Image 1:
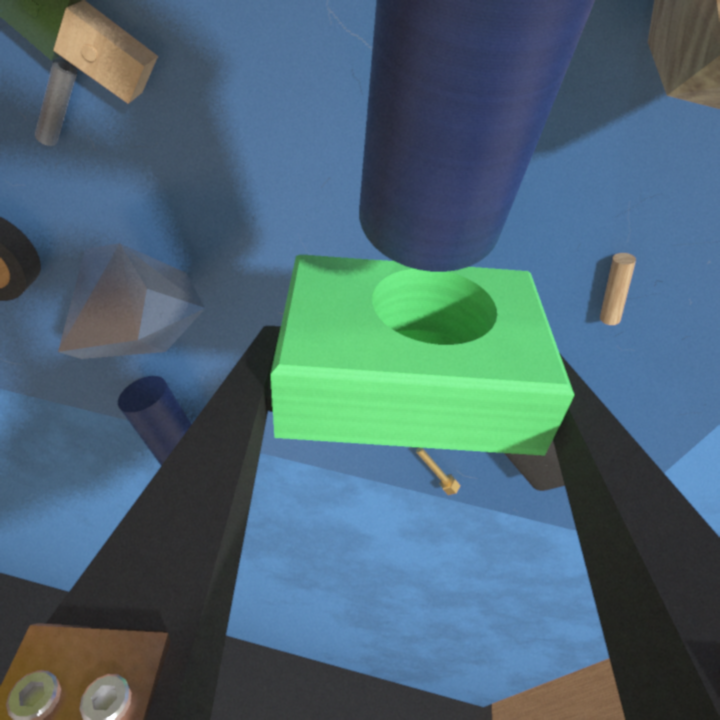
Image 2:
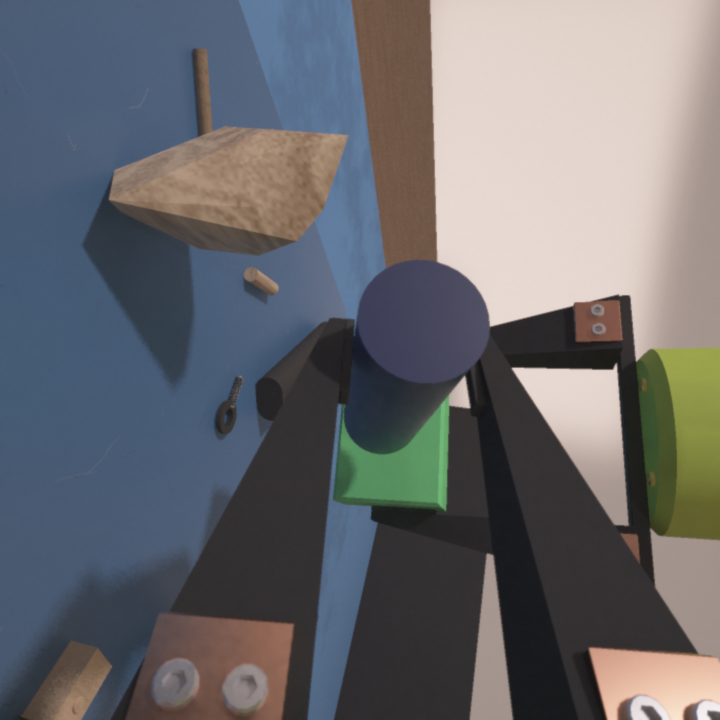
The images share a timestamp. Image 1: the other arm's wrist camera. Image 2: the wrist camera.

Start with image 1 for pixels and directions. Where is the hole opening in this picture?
(434, 303)

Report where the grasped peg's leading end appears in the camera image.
(430, 216)

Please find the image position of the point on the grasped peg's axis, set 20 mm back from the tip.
(451, 127)

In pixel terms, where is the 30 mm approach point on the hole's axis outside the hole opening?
(459, 180)

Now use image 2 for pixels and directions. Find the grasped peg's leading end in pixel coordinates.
(381, 416)

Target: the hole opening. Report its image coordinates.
(382, 417)

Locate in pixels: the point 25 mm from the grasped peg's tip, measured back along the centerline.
(389, 399)

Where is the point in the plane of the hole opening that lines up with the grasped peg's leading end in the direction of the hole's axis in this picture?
(392, 430)

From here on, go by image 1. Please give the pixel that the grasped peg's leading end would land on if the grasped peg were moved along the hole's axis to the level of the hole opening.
(413, 314)

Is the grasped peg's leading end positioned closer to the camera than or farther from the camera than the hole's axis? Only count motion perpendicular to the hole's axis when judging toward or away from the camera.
Closer

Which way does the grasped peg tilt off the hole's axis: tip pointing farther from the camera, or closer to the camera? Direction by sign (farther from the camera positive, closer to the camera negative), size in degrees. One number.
16

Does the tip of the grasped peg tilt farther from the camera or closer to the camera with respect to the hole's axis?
Farther

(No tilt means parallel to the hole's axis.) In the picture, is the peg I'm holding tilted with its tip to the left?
Yes
